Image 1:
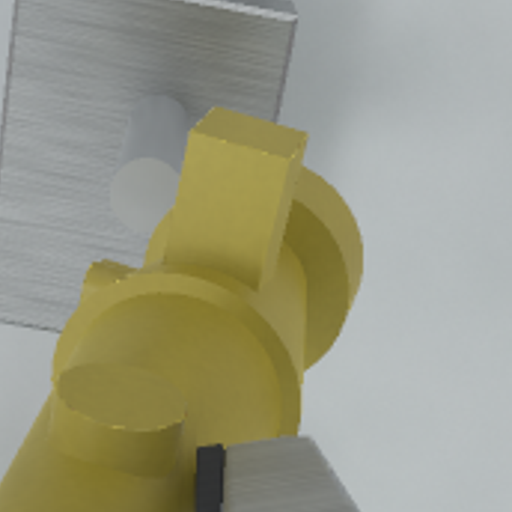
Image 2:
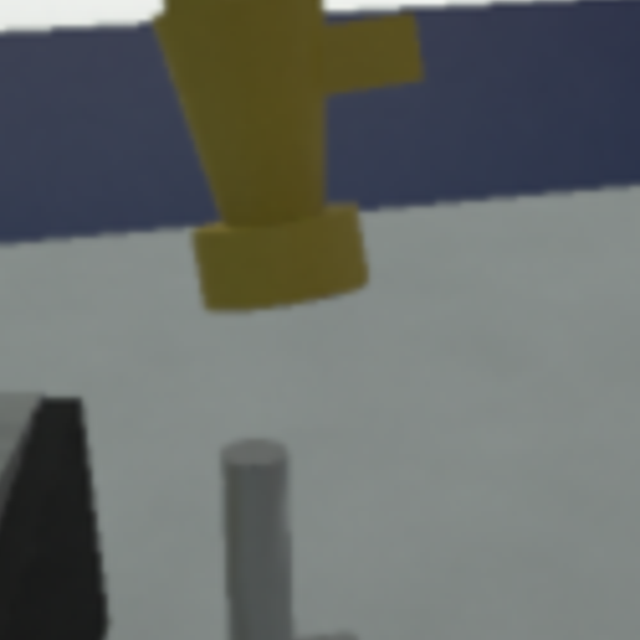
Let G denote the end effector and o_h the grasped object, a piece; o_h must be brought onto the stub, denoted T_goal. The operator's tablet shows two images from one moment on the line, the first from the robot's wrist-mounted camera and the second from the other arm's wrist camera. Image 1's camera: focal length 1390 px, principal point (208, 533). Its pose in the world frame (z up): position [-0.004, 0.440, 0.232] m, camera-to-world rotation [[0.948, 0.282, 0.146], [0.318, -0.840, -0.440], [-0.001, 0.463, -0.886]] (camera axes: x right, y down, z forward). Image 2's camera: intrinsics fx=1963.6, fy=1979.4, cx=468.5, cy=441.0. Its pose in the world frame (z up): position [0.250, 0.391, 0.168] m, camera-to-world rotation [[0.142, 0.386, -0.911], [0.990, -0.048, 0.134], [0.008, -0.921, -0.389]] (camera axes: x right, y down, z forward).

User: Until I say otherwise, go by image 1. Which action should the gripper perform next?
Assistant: Swing the piece's back end 14.0° right and 2.9° up in the image, pivoting on its leading end. Shift the piece 13.5 mm left. Then guide it straight on.

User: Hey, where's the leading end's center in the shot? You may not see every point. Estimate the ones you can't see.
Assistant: (264, 255)

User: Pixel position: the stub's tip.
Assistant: (147, 196)

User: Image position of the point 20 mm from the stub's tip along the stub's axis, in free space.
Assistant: (140, 241)

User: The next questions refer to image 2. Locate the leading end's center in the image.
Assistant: (287, 296)

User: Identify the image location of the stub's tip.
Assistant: (254, 452)

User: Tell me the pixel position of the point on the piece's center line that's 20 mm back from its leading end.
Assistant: (260, 136)

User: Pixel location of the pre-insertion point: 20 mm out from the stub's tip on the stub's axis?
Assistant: (248, 312)

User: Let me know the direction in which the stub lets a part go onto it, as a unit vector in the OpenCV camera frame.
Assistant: [-0.01, 0.92, 0.39]

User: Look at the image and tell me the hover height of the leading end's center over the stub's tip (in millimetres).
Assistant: 26.3

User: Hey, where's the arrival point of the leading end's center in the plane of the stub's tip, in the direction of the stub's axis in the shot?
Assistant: (292, 488)

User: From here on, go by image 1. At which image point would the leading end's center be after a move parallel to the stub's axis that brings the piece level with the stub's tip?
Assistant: (257, 194)

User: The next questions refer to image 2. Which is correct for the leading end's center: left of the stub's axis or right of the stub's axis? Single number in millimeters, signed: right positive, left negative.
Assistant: 5.0

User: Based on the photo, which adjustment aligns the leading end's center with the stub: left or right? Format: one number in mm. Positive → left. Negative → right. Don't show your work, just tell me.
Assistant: 5.0
